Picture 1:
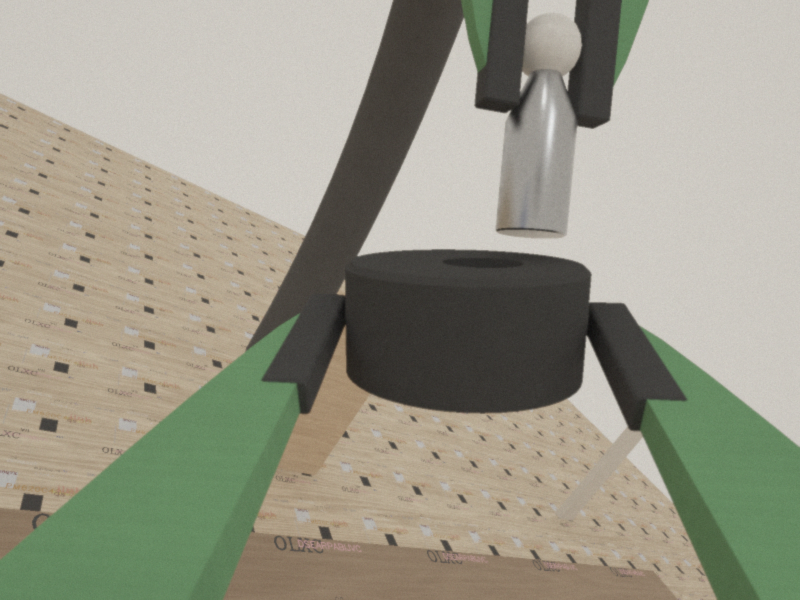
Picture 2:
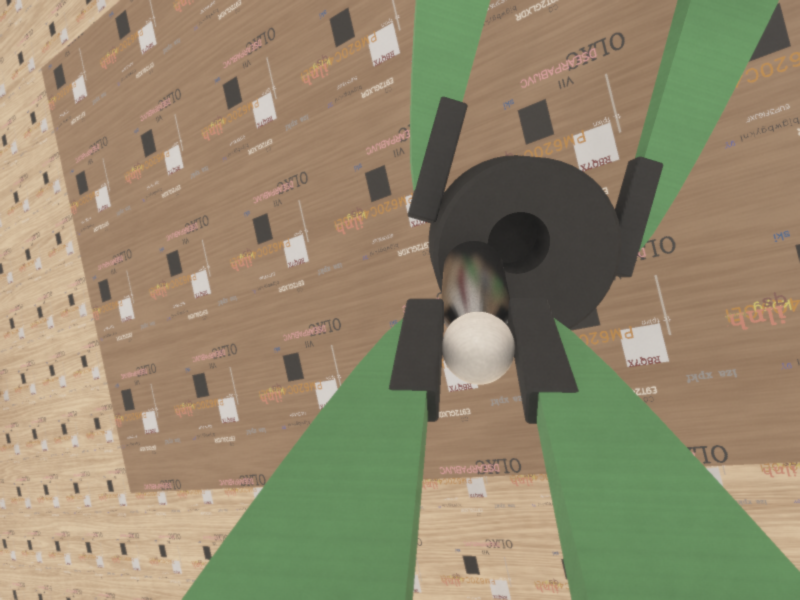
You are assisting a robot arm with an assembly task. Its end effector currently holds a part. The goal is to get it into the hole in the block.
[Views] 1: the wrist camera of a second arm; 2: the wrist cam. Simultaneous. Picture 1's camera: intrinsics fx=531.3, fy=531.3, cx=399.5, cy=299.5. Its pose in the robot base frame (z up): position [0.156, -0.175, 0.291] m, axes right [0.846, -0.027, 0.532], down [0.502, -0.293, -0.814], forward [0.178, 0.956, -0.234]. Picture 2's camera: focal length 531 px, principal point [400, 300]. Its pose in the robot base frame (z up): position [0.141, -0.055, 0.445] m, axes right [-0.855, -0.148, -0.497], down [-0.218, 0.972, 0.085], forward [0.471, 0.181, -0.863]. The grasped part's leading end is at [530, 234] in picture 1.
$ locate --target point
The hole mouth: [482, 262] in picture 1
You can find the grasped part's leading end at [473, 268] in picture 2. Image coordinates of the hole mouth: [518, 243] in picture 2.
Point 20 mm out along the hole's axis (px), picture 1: [485, 179]
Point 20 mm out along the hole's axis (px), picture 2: [534, 256]
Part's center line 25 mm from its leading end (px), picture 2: [475, 303]
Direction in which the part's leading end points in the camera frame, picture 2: [0.10, -0.43, 0.90]
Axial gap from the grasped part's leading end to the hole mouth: 6.4 mm
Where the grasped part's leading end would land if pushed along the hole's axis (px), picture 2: [470, 263]
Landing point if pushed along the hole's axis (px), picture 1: [528, 258]
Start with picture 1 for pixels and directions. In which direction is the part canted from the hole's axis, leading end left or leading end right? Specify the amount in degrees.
2.4° left
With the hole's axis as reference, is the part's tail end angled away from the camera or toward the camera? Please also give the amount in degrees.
10.7° away
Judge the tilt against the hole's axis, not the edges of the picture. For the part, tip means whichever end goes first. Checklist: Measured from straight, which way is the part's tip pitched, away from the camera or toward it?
The tip is pitched 10.7° toward the camera.
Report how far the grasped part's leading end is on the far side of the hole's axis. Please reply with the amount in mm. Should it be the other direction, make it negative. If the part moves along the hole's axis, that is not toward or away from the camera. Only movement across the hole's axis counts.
+11.8
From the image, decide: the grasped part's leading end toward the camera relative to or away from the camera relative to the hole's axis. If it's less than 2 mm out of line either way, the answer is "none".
Away
